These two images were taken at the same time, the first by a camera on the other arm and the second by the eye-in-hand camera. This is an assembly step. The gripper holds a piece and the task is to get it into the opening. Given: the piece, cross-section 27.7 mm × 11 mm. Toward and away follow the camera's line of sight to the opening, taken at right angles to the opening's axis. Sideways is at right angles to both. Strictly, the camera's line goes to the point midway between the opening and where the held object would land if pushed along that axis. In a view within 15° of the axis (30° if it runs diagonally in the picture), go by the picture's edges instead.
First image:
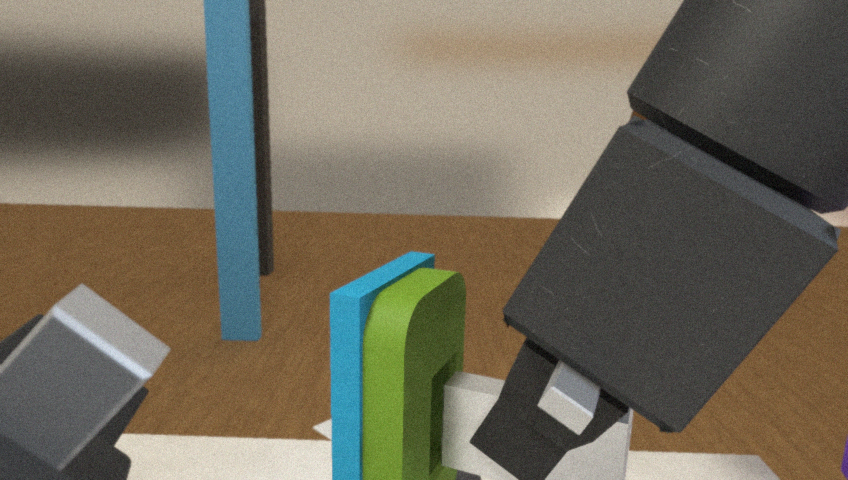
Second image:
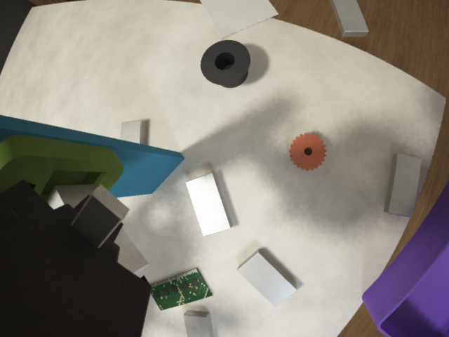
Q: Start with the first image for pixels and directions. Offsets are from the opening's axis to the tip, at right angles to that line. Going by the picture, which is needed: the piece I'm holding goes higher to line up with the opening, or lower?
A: lower
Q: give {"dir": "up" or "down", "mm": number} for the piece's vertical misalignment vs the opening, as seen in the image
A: {"dir": "up", "mm": 1}
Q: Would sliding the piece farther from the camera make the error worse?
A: No
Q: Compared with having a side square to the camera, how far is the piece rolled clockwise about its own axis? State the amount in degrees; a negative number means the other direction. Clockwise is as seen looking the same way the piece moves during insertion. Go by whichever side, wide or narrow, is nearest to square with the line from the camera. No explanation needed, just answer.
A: -31
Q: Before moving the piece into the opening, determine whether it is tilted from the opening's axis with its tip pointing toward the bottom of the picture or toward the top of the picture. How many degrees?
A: 0 deg
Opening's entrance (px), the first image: [442, 419]
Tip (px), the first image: [447, 417]
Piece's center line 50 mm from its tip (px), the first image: [608, 455]
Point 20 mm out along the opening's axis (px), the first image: [502, 433]
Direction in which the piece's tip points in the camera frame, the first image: [-0.92, -0.11, 0.37]
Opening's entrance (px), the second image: [73, 185]
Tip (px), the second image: [70, 190]
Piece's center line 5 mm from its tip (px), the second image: [74, 198]
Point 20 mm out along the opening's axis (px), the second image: [90, 215]
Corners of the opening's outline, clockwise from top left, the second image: [54, 173], [103, 174], [88, 194], [41, 198]
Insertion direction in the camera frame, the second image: [-0.66, -0.72, 0.20]
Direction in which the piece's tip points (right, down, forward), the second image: [-0.66, -0.72, 0.20]
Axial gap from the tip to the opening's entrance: 2 mm
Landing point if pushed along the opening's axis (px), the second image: [69, 187]
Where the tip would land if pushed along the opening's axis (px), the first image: [440, 415]
